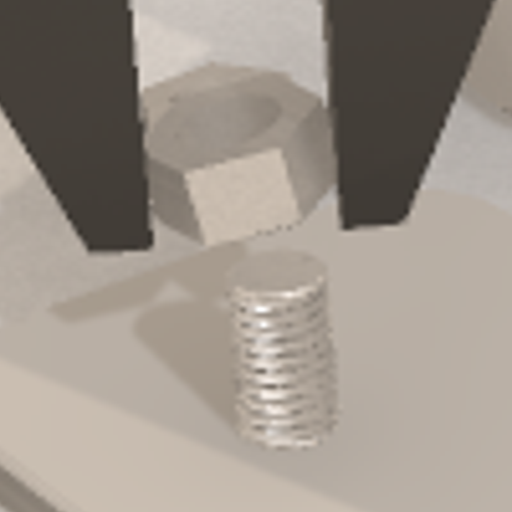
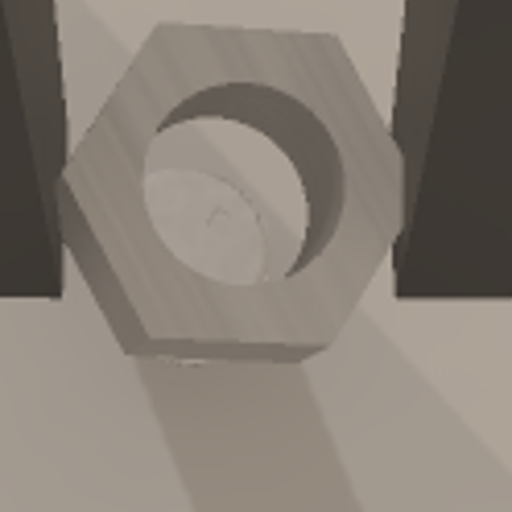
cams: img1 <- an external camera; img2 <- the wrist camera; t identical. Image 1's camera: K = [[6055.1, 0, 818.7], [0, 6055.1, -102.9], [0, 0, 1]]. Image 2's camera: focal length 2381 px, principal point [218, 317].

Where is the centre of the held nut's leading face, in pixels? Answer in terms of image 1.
[252, 199]
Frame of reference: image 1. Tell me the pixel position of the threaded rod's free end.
[276, 271]
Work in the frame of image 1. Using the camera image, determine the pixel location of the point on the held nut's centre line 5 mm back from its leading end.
[234, 142]
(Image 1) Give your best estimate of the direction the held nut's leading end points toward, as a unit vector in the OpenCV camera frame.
[0.23, 0.87, 0.43]
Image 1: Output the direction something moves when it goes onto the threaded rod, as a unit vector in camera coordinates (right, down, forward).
[0.04, 0.91, 0.42]
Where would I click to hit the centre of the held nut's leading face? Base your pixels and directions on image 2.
[213, 212]
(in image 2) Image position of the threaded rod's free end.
[183, 248]
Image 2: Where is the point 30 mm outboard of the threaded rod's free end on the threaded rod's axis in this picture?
[167, 103]
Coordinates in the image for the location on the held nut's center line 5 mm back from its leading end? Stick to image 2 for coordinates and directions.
[236, 191]
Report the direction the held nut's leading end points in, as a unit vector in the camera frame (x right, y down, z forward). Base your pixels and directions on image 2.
[-0.19, 0.13, 0.97]
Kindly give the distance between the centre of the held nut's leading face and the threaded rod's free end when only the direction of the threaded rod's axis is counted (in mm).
6.7
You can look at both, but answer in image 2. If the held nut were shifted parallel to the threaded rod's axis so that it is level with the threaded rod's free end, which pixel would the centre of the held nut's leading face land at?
[214, 238]
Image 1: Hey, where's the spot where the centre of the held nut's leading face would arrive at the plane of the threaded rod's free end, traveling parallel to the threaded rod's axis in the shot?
[258, 276]
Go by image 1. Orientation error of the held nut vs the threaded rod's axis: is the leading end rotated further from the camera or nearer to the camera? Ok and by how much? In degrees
0 degrees
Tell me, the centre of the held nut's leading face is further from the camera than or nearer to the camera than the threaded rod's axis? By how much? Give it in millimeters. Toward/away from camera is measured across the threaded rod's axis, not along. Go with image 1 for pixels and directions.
0.5 mm nearer
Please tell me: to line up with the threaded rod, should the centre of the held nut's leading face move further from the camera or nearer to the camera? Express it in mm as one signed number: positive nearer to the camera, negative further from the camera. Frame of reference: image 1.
-0.5
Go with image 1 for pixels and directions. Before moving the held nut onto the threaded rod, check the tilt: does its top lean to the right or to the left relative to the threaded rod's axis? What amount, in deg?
11 degrees left
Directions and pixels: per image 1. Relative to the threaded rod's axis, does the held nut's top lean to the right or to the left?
Left
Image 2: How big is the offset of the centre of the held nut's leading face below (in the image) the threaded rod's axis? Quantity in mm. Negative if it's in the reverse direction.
-0.5
